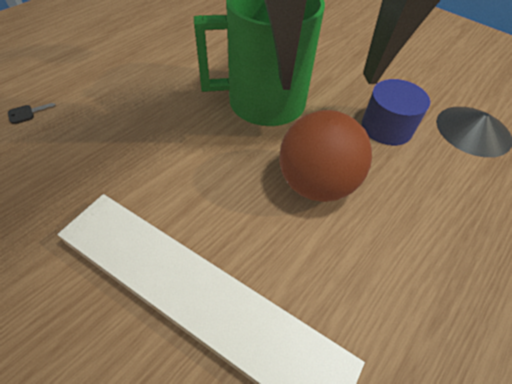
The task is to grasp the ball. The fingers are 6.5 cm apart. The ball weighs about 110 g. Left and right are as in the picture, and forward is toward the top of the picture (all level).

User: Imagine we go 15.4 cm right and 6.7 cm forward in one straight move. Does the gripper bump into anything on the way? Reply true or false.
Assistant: false
